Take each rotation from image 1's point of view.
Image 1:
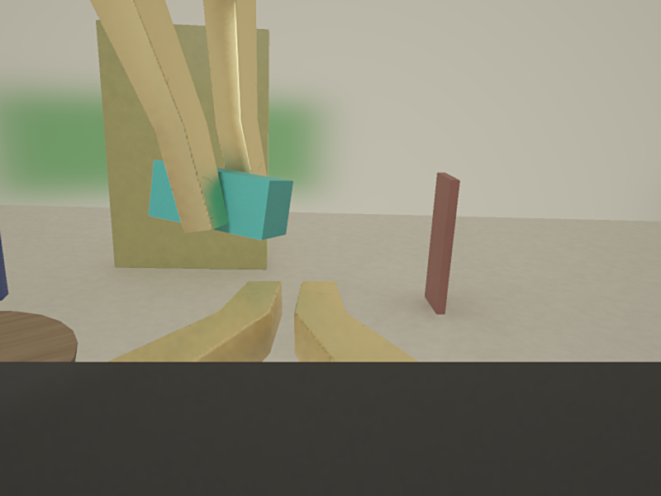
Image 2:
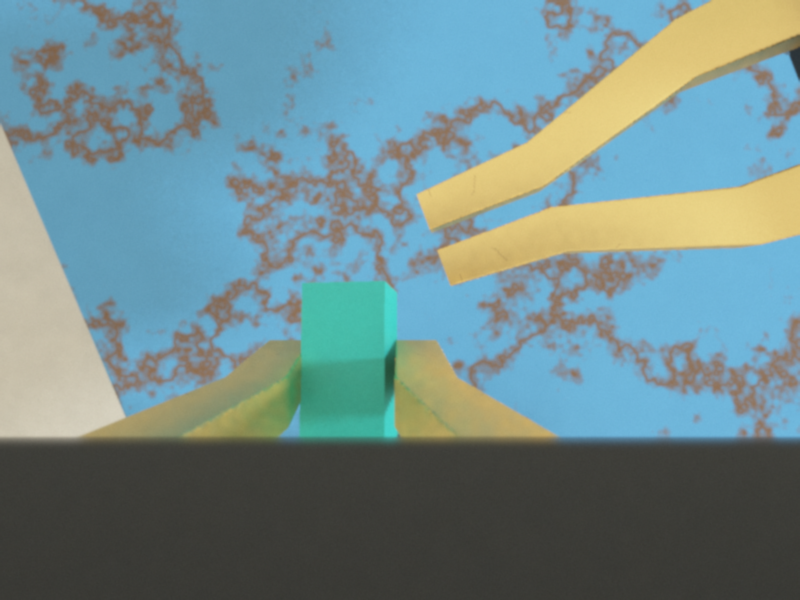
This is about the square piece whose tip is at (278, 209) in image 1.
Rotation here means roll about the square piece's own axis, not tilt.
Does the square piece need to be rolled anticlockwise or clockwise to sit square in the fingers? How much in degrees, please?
anticlockwise, 8°

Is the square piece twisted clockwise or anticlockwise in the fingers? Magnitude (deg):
clockwise, 8°
